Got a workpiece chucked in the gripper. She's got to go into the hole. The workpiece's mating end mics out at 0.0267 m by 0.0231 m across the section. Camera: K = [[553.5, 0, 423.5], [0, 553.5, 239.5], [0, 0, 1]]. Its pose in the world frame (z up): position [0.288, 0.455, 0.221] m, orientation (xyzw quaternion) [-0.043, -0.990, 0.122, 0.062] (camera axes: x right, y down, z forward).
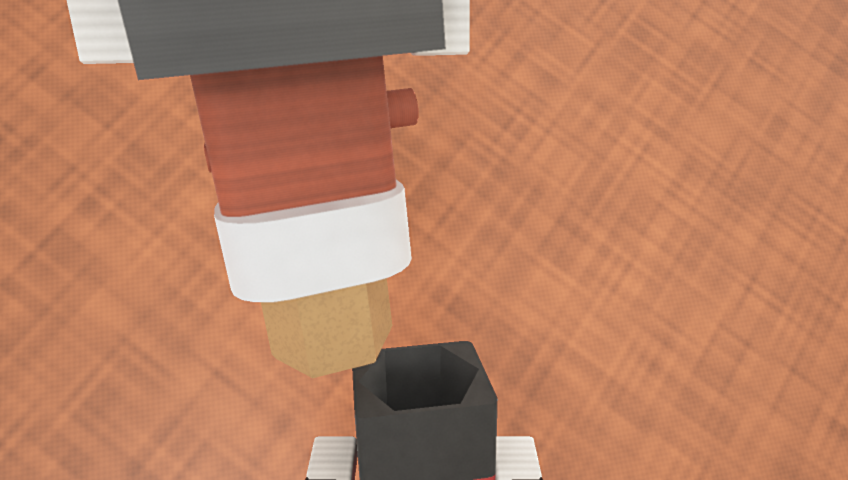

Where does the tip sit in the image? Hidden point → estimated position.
(334, 344)

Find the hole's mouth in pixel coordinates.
(419, 375)

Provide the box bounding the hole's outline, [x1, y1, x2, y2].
[361, 346, 477, 410]

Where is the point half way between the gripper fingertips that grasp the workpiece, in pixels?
(285, 58)

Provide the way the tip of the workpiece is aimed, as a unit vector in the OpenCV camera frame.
[0.09, 0.93, 0.35]

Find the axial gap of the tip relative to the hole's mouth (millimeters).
12 mm

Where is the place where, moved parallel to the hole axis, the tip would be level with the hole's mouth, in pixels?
(338, 390)

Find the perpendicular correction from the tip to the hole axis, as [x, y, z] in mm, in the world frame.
[-18.9, -1.6, -2.4]

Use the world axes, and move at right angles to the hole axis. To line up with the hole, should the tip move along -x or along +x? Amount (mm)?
-x, 19 mm

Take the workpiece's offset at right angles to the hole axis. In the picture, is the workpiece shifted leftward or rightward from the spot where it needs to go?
It's shifted leftward.

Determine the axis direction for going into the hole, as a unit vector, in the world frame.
[0.00, 0.83, -0.55]

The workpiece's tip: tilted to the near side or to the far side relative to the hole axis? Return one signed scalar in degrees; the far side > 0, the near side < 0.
0.4

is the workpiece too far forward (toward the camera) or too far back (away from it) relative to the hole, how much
too far forward, 4 mm

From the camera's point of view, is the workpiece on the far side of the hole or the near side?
The near side

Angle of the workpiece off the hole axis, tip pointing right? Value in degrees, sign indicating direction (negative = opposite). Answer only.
3.8

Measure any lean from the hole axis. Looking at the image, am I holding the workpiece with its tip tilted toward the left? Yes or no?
No

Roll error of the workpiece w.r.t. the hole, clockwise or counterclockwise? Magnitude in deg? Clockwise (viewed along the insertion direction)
Counterclockwise, 10.0 deg

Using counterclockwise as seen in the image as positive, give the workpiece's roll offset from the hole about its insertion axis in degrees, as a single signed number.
10.0

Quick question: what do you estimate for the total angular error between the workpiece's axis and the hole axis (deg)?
3.8 deg
